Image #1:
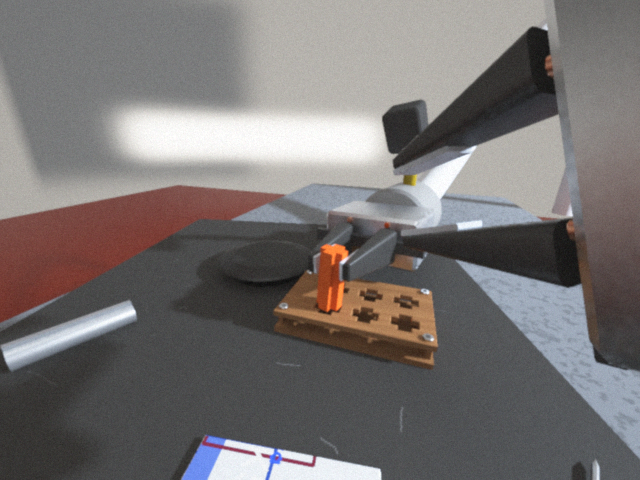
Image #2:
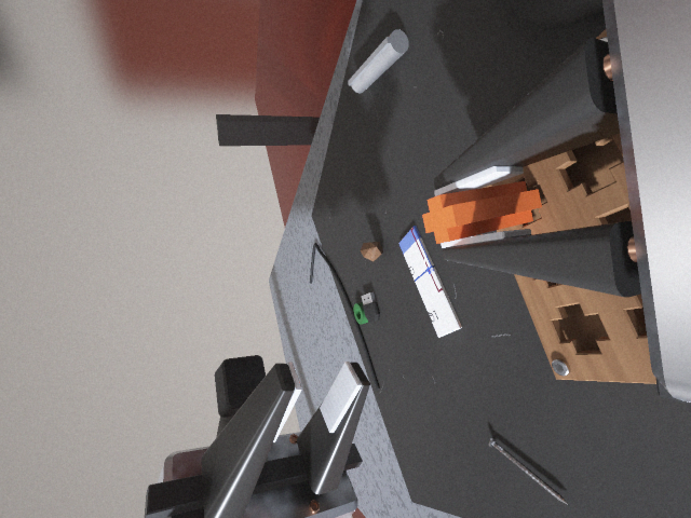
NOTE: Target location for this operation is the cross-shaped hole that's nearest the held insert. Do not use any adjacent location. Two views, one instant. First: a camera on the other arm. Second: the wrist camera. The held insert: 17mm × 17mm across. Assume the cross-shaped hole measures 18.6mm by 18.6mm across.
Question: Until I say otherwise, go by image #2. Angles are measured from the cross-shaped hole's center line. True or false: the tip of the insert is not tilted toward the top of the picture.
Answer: False
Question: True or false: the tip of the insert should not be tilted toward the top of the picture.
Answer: True
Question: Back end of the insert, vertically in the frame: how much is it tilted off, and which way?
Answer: 3.1°, down
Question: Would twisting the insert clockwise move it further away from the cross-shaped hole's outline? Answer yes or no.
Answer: Yes
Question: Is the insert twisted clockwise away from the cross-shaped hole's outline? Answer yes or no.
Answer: Yes
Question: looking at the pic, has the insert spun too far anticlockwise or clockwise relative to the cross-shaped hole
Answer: clockwise
